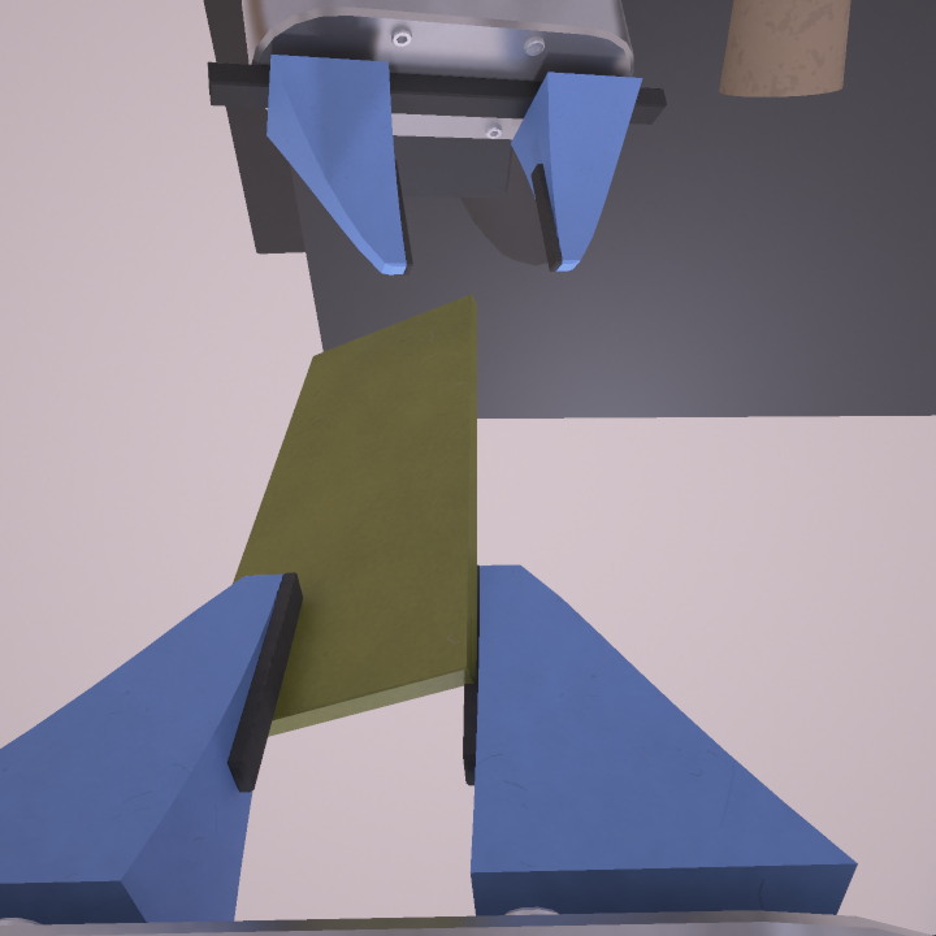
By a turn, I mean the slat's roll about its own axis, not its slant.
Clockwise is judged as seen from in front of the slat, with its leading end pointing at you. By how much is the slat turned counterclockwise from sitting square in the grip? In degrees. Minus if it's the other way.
-19
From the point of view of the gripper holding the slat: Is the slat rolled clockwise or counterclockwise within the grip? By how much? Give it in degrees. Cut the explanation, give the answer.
counterclockwise, 19°
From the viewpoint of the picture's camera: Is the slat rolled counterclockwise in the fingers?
yes
